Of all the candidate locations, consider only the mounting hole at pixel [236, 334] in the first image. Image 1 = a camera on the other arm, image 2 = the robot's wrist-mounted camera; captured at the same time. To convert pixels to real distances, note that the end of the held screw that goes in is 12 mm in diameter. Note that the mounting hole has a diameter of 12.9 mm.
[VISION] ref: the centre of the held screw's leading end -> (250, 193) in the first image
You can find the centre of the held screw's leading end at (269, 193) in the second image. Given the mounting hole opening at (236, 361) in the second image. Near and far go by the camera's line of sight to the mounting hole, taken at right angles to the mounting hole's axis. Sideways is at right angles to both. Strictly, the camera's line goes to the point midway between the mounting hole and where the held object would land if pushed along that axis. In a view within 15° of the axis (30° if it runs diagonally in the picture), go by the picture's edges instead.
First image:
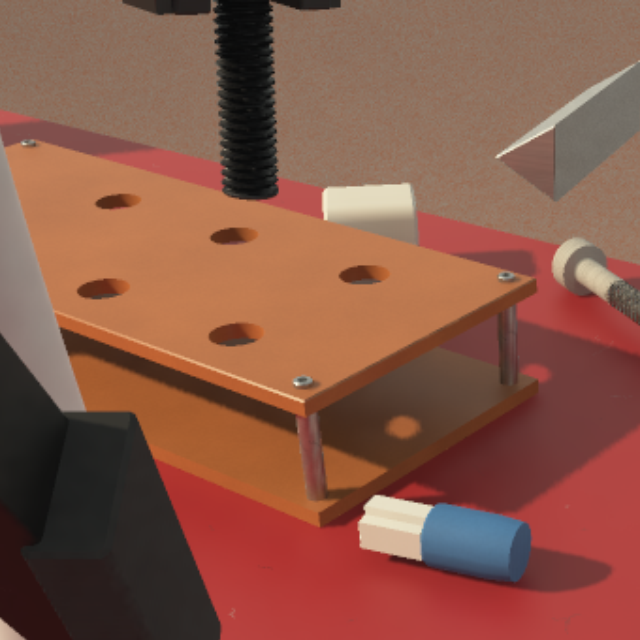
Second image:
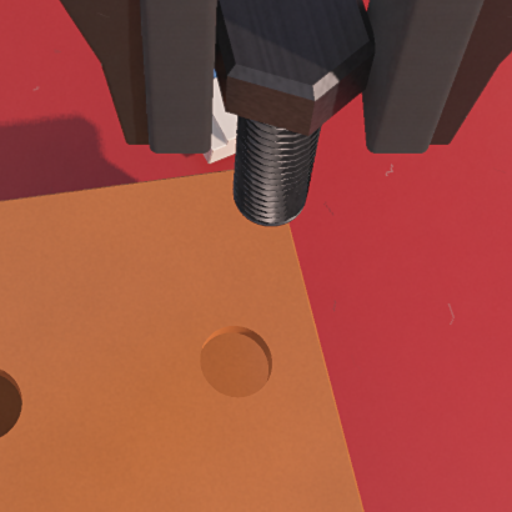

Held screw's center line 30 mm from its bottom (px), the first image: (244, 38)
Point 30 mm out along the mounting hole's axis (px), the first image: (216, 205)
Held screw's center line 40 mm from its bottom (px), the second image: (287, 60)
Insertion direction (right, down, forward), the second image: [-0.12, 0.49, 0.86]
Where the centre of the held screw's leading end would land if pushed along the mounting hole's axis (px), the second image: (234, 277)
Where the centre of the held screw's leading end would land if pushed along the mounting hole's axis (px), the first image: (273, 355)
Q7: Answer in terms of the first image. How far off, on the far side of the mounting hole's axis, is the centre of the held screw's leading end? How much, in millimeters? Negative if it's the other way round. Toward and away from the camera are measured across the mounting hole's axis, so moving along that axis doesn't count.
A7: -14
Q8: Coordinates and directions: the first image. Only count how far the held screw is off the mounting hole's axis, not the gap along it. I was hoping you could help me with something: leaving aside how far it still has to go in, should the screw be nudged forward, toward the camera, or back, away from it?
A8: back
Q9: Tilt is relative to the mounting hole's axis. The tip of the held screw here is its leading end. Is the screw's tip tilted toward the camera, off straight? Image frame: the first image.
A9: Yes.
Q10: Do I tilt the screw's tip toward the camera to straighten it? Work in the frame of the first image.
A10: No.
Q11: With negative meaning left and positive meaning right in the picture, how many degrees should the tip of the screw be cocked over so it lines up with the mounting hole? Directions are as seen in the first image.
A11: 6°
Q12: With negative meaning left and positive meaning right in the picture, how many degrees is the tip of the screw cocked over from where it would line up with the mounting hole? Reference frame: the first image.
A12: -6°
